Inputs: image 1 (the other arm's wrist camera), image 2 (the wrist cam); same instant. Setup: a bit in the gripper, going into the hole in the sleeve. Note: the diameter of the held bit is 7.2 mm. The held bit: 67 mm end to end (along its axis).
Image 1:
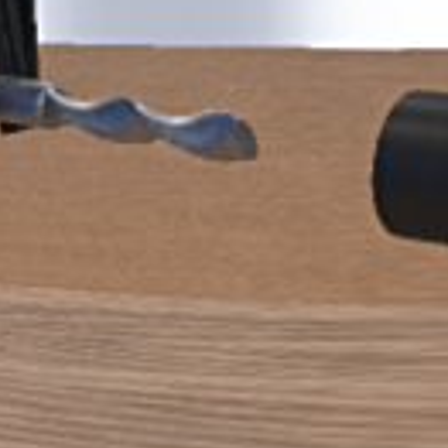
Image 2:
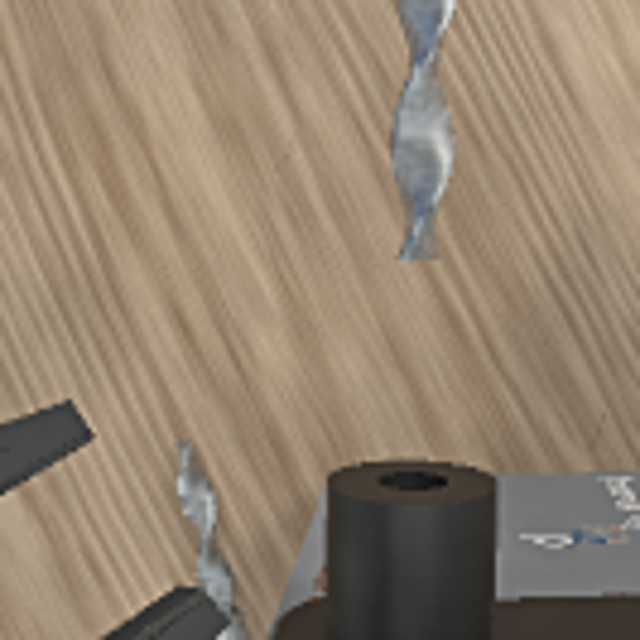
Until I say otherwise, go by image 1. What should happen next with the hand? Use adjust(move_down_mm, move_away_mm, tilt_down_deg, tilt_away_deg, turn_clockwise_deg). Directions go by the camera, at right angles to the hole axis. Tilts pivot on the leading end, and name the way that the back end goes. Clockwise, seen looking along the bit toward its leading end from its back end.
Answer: adjust(0.1, -0.2, 0, 0, 0)

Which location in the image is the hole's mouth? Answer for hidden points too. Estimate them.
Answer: (411, 164)

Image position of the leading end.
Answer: (247, 139)

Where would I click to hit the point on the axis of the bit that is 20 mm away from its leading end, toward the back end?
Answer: (137, 121)

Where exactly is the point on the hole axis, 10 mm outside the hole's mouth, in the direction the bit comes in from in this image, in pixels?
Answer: (343, 154)

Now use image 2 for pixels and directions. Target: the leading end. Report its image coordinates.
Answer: (419, 259)

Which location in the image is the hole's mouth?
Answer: (412, 481)

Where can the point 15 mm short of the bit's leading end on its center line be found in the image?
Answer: (422, 124)

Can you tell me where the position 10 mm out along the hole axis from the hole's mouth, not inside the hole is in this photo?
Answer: (414, 396)

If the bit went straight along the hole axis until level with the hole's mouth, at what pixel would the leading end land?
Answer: (414, 481)

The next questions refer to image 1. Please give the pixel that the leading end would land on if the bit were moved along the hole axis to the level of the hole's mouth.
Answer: (412, 163)
